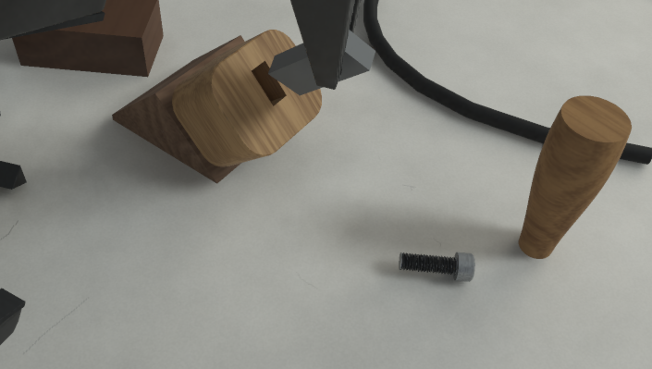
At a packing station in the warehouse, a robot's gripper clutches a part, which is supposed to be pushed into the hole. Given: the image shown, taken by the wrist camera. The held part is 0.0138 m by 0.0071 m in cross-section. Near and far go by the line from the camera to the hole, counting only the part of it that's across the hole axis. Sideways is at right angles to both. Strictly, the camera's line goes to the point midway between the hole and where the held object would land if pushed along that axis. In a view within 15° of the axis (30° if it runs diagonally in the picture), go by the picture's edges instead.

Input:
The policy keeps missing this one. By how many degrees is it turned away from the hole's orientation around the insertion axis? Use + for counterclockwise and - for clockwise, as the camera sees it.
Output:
28°
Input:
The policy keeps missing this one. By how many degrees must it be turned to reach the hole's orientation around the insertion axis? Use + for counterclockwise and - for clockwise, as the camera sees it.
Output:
-28°
